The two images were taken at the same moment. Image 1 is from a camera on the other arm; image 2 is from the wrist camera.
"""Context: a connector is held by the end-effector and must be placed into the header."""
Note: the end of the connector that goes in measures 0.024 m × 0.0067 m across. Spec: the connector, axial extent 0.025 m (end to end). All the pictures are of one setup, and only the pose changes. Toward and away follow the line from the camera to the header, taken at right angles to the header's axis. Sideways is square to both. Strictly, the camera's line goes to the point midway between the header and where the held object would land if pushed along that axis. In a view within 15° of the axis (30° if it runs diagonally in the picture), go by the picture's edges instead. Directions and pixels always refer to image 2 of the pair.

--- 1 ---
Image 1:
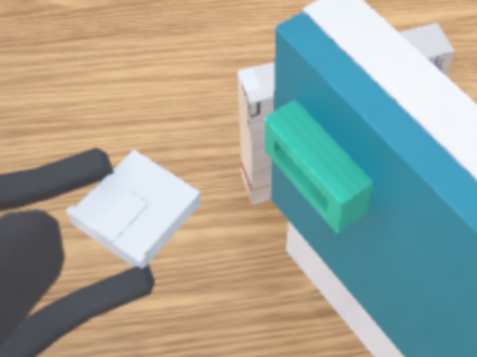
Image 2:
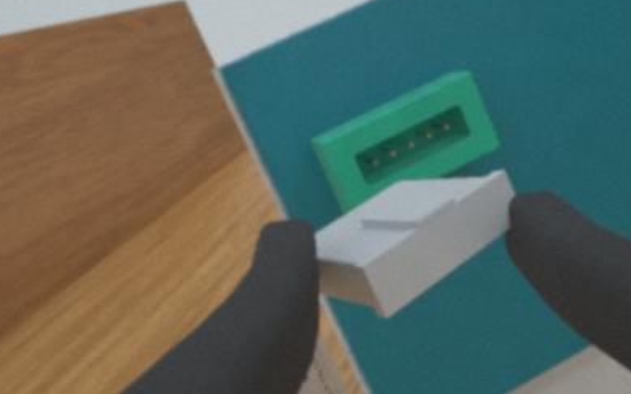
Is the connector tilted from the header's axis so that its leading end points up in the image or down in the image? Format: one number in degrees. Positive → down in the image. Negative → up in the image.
13

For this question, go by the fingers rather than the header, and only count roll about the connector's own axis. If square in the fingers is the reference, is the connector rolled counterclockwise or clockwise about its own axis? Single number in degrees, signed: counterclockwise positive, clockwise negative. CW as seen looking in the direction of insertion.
21

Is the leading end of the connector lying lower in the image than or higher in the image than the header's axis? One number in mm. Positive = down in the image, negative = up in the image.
18.7

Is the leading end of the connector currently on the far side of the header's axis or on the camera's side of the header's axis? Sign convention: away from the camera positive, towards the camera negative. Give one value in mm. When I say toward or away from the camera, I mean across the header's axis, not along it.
-13.8
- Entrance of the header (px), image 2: (413, 145)
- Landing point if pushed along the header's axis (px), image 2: (317, 206)

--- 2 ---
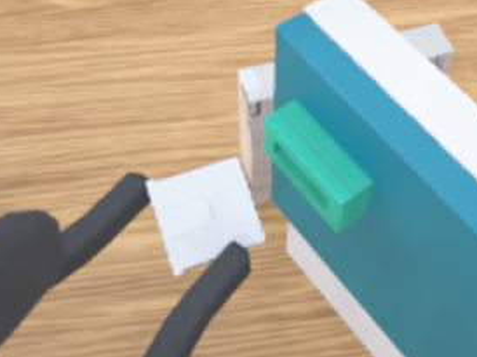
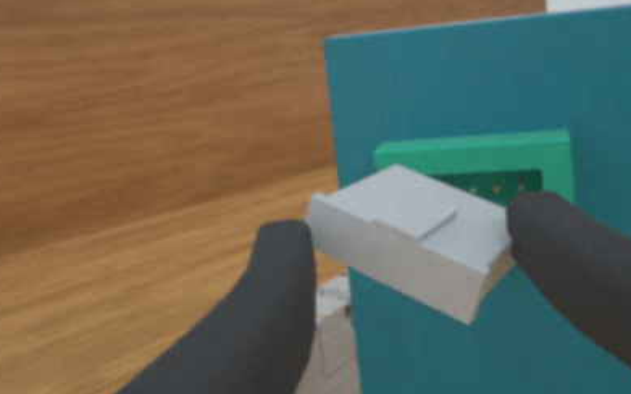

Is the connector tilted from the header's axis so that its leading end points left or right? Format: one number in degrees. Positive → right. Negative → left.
16

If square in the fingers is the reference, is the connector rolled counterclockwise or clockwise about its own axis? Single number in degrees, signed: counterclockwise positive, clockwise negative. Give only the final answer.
-22

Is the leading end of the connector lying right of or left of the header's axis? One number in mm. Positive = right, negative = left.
-1.7

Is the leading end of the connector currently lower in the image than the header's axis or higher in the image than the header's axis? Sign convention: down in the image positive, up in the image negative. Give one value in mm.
-0.7
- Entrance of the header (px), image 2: (472, 192)
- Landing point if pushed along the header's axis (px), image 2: (463, 187)
